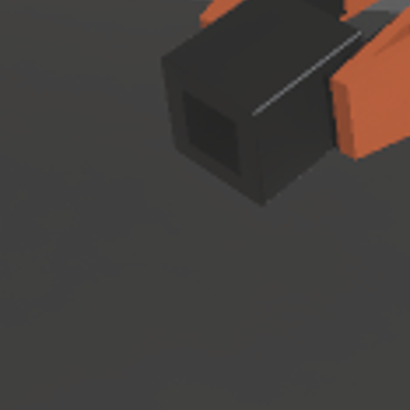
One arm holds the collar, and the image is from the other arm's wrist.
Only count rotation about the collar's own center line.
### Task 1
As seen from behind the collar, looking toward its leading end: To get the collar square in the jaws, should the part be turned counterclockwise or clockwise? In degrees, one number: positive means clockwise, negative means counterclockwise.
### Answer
6

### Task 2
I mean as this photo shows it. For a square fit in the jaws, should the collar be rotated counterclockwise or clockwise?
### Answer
Counterclockwise

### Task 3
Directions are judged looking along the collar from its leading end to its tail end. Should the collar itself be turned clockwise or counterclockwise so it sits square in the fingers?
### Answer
Counterclockwise
